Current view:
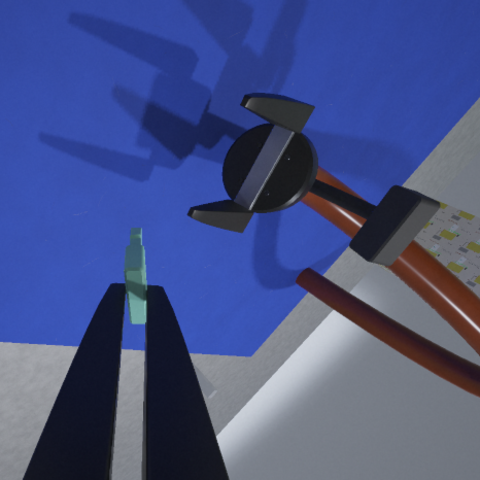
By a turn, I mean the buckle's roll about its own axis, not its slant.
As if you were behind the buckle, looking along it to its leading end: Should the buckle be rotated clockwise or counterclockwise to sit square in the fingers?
clockwise
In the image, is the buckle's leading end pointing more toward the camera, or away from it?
away
